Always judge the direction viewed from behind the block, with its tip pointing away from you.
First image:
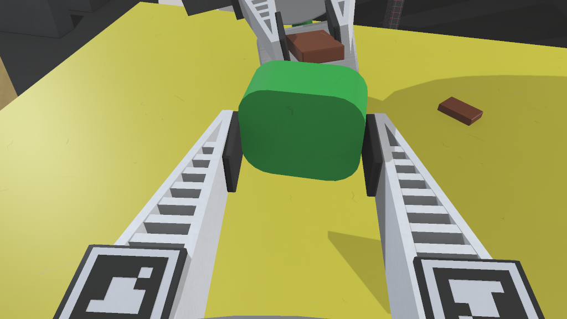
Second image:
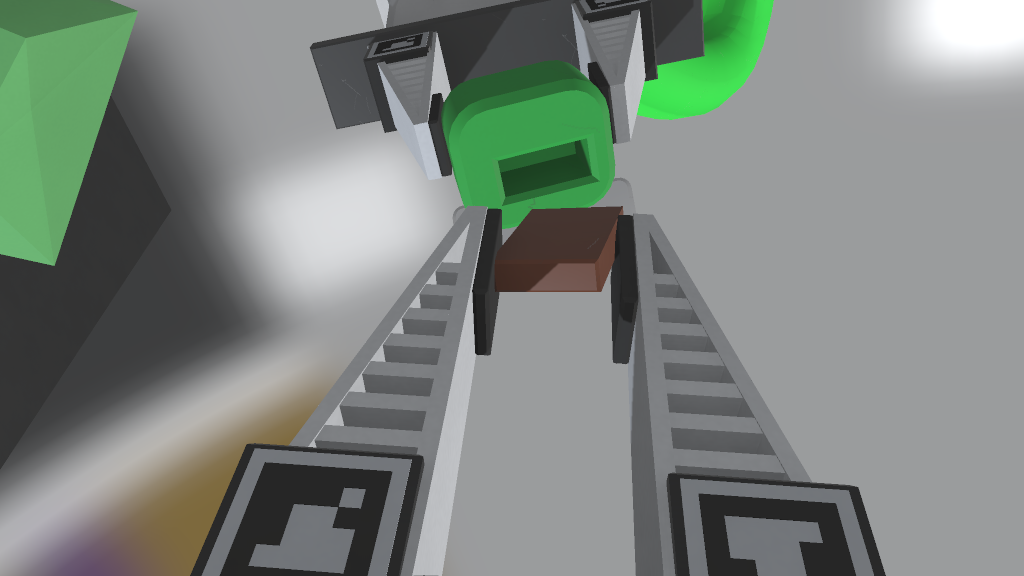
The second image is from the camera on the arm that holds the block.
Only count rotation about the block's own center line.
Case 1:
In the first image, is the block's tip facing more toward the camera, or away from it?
toward

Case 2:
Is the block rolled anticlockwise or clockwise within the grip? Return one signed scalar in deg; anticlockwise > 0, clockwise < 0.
9
